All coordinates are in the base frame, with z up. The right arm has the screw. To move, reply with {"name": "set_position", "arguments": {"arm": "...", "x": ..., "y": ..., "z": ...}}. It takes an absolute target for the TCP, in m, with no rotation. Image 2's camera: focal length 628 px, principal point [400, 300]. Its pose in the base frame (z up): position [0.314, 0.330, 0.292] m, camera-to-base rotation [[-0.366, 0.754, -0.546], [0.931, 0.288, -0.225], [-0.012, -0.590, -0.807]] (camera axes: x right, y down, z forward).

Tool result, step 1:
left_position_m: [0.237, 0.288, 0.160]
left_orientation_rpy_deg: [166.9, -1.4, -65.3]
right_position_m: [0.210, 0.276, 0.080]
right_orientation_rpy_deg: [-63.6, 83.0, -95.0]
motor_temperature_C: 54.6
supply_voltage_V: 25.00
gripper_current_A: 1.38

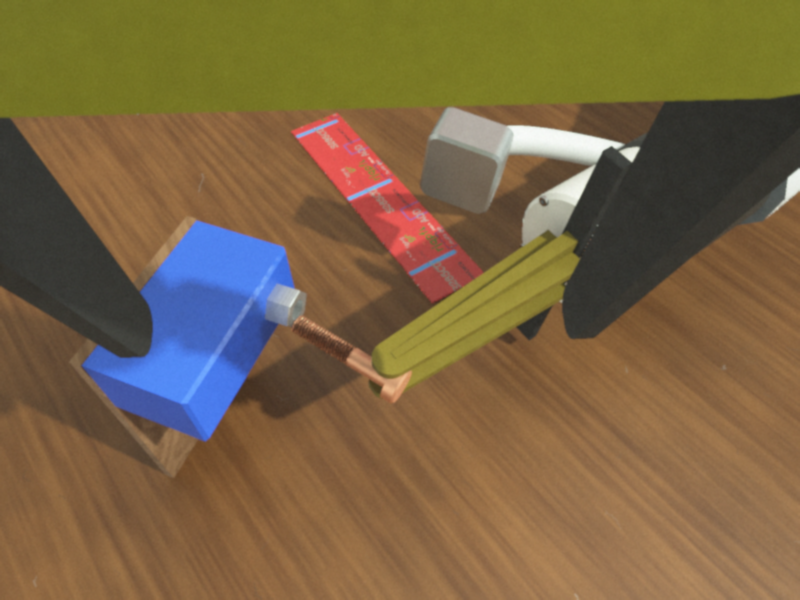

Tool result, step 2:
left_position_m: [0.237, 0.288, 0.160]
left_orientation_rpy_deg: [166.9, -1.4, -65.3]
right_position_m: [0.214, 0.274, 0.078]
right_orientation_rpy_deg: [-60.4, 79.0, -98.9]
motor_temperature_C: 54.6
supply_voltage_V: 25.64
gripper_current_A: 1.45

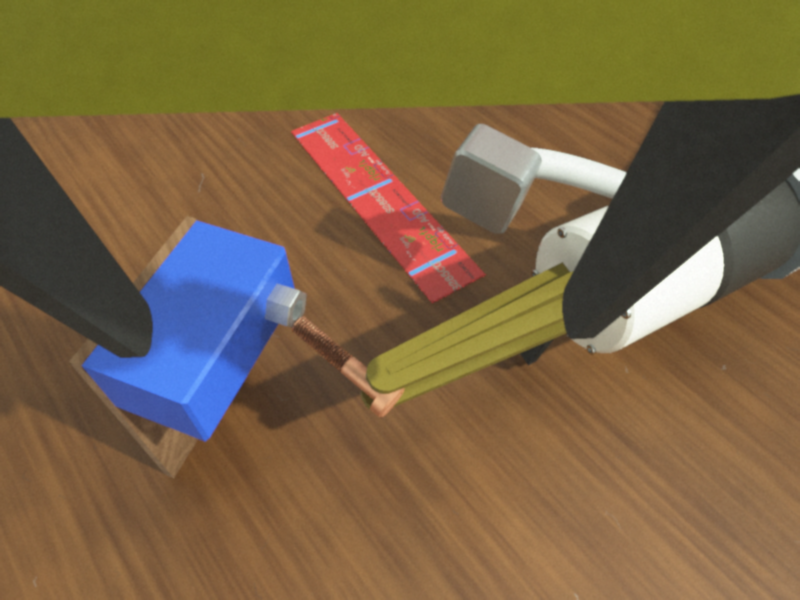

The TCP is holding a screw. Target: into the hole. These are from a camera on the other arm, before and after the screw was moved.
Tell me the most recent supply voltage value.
25.64 V
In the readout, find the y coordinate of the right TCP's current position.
0.274 m
